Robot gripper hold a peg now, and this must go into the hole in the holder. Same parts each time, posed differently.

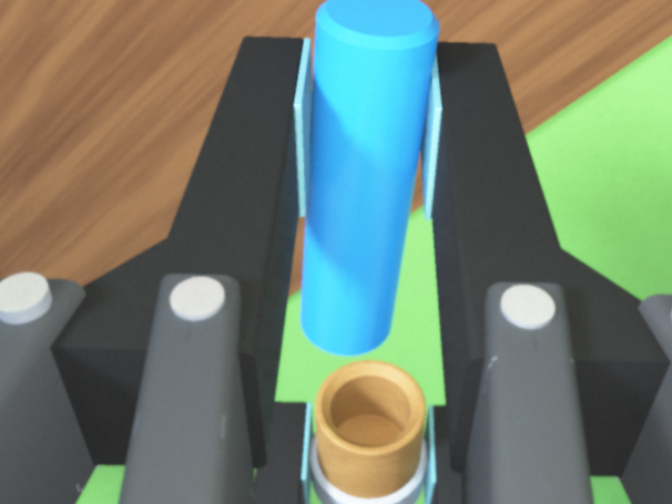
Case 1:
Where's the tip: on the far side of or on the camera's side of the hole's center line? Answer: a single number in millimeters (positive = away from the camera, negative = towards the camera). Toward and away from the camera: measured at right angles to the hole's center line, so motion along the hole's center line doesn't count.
-4
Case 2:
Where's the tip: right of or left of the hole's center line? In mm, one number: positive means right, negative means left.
-5
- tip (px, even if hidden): (345, 323)
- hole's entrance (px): (370, 403)

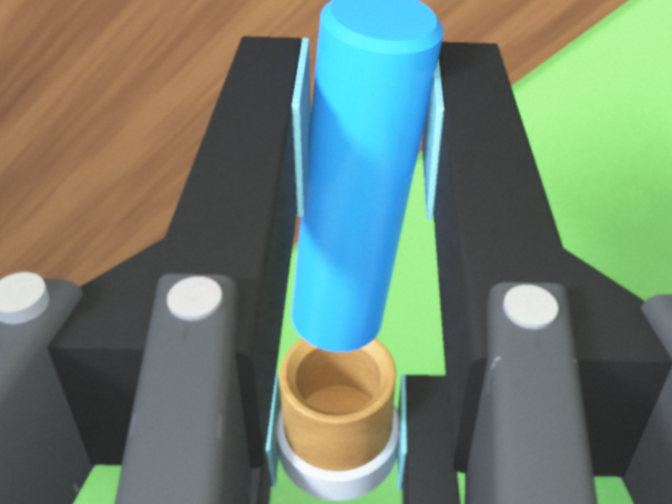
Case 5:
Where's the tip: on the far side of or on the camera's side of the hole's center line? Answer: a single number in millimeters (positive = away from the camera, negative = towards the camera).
-3
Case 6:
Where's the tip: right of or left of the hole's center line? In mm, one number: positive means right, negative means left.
0
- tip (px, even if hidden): (336, 319)
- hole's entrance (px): (338, 370)

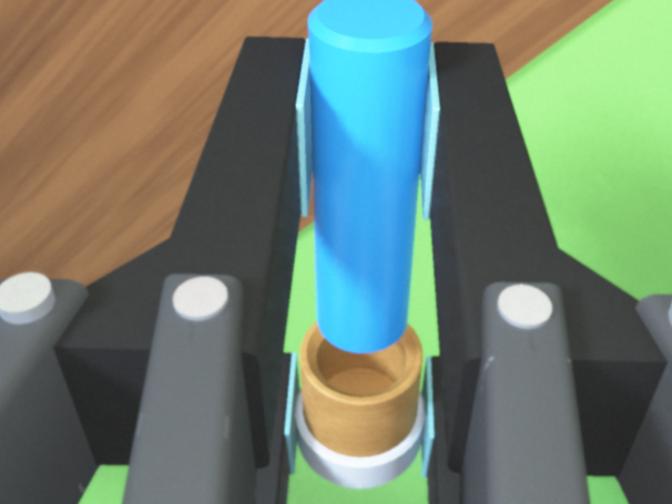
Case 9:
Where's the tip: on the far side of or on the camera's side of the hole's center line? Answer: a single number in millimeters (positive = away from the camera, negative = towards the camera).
0
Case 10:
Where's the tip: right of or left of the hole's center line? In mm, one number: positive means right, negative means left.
0
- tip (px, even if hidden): (362, 320)
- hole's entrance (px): (361, 350)

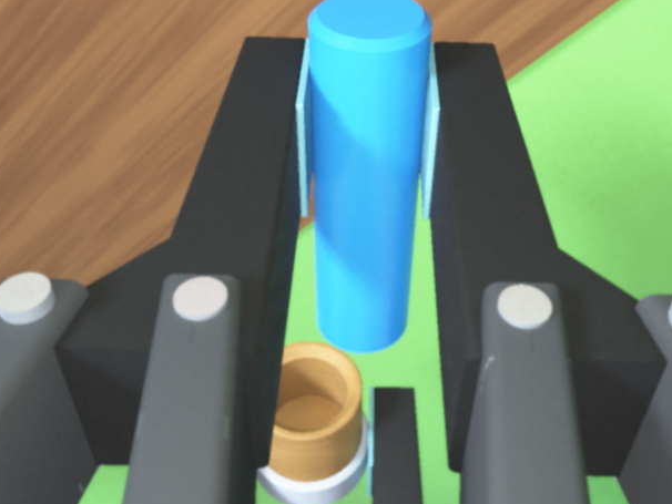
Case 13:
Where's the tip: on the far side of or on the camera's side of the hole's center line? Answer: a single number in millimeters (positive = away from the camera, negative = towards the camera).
-3
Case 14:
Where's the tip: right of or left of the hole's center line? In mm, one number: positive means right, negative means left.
11
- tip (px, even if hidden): (362, 320)
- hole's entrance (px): (305, 386)

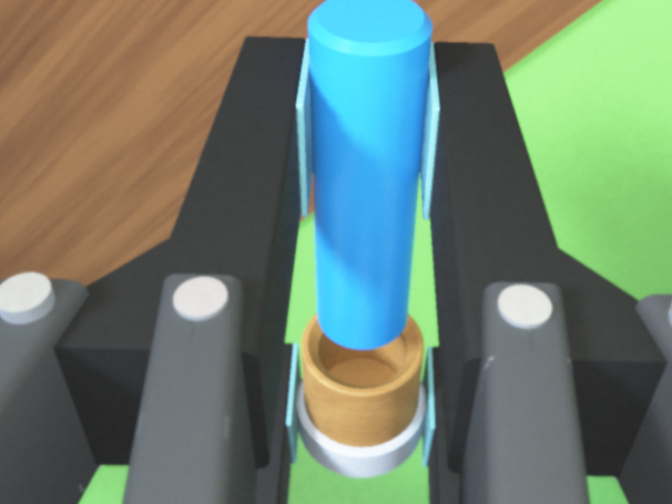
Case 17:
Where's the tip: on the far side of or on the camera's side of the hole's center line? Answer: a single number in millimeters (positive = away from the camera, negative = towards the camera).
0
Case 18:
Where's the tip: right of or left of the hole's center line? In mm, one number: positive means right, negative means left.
0
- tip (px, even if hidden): (362, 316)
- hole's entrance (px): (362, 341)
